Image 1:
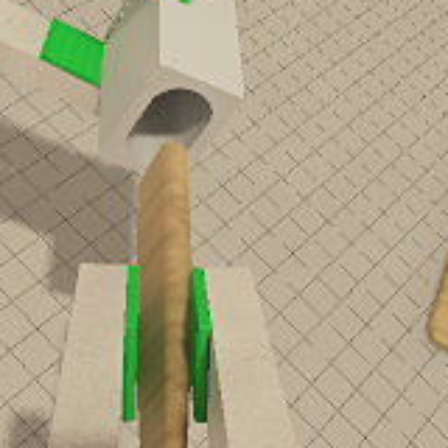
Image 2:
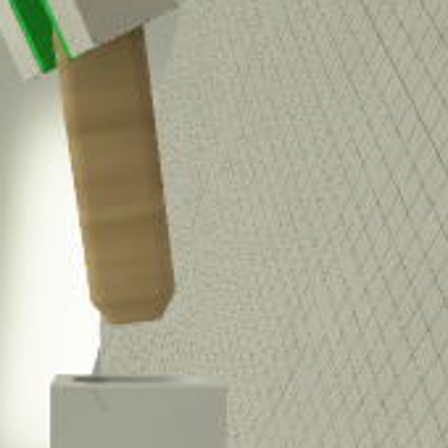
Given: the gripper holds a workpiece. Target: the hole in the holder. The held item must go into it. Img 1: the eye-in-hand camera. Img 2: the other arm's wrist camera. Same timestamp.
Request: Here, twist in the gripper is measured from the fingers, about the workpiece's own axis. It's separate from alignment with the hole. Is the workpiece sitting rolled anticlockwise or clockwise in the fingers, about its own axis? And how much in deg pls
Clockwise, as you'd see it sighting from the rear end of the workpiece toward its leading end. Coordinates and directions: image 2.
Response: clockwise, 26 deg

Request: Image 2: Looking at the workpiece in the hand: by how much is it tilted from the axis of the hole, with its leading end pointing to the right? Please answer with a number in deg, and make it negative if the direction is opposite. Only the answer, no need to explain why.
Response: 8

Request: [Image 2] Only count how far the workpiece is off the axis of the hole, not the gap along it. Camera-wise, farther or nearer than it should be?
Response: Nearer

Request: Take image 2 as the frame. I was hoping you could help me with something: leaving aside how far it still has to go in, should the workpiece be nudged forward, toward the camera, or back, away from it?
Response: back

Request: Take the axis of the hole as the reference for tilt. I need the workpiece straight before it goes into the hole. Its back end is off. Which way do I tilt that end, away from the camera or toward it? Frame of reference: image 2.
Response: Away from the camera.

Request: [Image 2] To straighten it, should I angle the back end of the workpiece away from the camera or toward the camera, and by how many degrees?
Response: Away from the camera, 5 degrees
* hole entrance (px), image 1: (168, 128)
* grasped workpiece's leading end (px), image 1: (162, 158)
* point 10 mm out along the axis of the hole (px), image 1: (169, 164)
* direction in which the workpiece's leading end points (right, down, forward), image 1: [0.01, -0.58, 0.82]
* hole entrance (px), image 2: (136, 379)
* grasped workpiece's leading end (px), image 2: (136, 321)
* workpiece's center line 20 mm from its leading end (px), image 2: (119, 191)
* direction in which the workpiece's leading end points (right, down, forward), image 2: [0.14, 0.97, 0.22]
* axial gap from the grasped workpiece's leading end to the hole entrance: 9.2 mm
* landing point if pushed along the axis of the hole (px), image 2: (136, 380)
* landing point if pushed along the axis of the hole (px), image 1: (162, 125)
